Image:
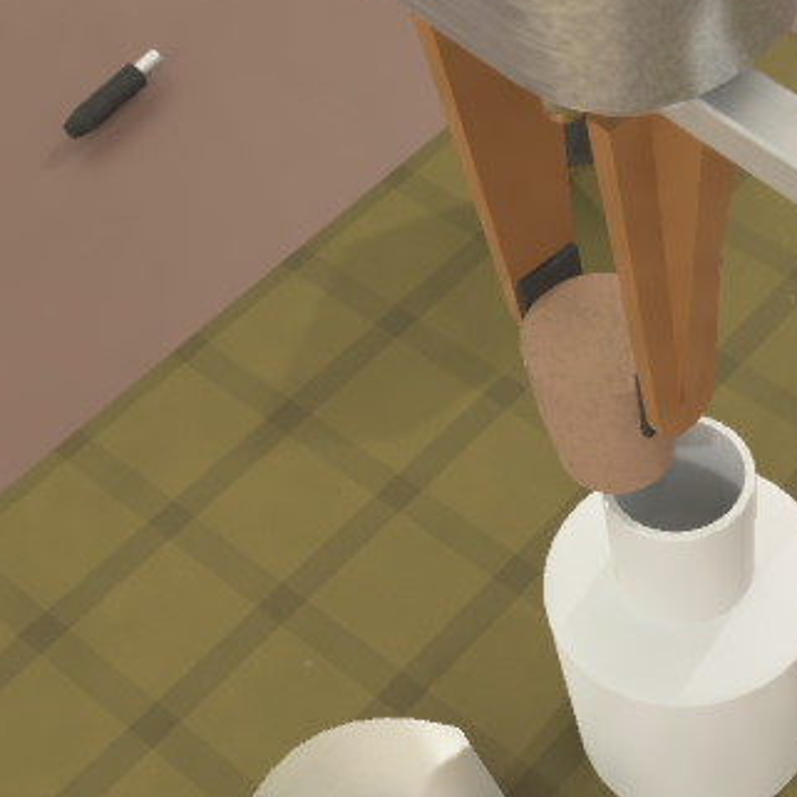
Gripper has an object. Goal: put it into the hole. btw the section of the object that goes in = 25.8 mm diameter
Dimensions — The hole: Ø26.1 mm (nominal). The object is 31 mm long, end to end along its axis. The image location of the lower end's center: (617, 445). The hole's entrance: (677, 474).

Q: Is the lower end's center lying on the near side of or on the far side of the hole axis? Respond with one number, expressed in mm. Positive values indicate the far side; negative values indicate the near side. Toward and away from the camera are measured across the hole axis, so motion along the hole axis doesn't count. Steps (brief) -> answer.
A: Lower end at (617, 445), hole at (677, 474)
Gap along the axis ≈ 4.6 mm
Pushed straight in, it lands at (619, 460)
Its miss has a component of 20.8 px to the far side
Scale that way ≈ 4.28 px/mm
Offset = 20.8 / 4.28 = 4.9 mm
=> 4.9
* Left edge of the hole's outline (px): (609, 482)
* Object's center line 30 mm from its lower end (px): (601, 339)
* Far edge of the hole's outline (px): (670, 420)
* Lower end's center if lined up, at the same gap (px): (676, 460)
